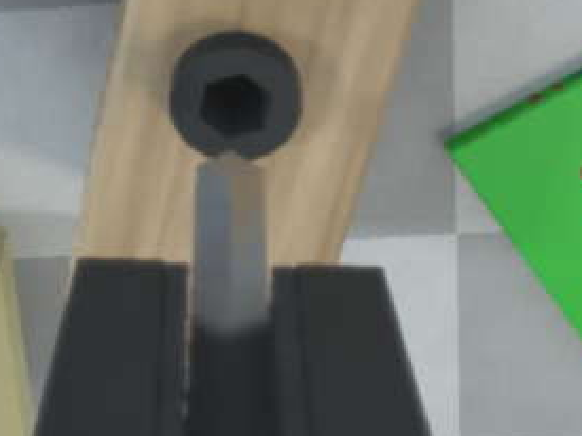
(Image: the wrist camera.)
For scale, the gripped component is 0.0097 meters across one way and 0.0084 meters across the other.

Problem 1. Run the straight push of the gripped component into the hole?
Not yet. Twist the gripped component 10.6 degrees clockwise, as seen from its back end. Move the gripped component 0.8 mm to the right and 3.3 mm toward the viewer. Then guide it straight in.

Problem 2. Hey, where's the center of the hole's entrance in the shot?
[235, 106]

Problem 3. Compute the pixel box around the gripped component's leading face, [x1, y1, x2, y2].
[200, 154, 258, 207]

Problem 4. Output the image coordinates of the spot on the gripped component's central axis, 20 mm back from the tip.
[228, 281]

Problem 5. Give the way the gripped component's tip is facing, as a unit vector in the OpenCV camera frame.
[0.04, -0.45, 0.89]

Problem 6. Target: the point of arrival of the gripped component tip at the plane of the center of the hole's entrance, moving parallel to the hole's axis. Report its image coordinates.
[229, 128]

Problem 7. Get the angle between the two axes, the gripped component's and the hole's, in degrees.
0.0 degrees
